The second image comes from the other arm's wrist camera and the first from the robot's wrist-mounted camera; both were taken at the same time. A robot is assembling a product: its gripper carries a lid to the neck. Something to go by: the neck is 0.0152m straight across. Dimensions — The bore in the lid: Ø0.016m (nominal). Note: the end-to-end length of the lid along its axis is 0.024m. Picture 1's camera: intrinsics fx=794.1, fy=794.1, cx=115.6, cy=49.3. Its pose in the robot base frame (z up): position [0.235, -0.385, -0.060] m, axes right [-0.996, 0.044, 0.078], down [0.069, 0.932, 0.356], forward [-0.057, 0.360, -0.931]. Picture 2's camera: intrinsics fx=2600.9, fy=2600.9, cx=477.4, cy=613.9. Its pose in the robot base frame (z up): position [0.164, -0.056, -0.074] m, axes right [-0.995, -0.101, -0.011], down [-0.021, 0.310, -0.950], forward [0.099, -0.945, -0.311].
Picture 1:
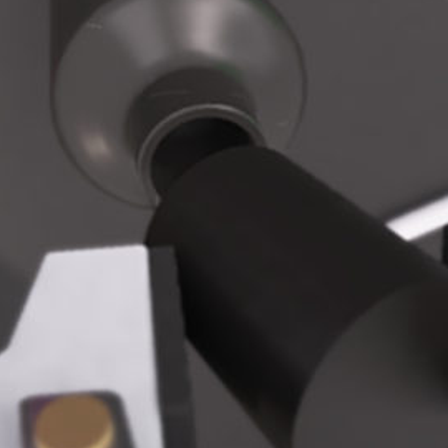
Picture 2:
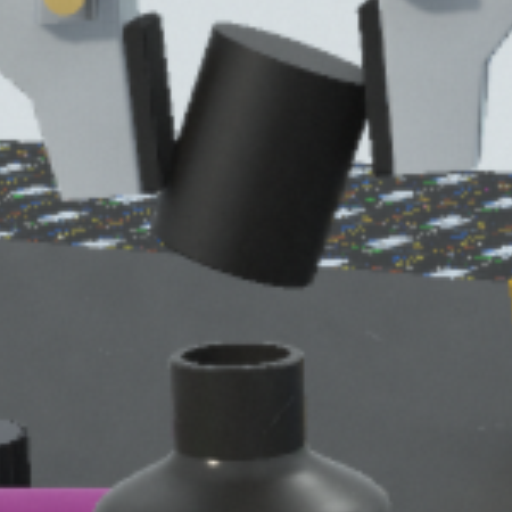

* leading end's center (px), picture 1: (227, 233)
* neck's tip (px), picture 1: (205, 167)
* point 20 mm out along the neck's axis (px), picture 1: (246, 279)
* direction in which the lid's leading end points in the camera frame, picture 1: [-0.41, -0.29, 0.86]
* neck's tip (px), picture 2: (236, 354)
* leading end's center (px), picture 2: (231, 256)
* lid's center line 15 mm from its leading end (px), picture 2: (272, 128)
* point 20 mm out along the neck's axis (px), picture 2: (229, 177)
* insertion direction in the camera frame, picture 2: [0.01, 0.95, 0.31]
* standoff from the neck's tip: 11.4 mm
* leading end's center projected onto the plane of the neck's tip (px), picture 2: (235, 356)
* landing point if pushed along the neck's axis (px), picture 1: (206, 175)

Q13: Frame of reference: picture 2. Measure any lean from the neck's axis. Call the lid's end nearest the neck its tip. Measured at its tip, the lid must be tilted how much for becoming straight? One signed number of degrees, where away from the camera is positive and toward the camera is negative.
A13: -3°

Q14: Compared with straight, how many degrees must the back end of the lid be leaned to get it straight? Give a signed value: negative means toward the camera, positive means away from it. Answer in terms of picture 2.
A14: +3°

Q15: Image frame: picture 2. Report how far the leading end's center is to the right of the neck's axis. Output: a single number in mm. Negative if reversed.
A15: -0.1

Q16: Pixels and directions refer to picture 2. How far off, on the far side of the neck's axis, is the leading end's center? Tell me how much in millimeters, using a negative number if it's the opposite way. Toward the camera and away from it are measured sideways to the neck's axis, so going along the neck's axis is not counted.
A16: -1.1

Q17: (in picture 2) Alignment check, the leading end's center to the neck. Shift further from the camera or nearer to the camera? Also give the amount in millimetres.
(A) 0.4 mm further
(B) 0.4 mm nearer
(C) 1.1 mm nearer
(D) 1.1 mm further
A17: D

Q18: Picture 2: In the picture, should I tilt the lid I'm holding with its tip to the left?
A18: No
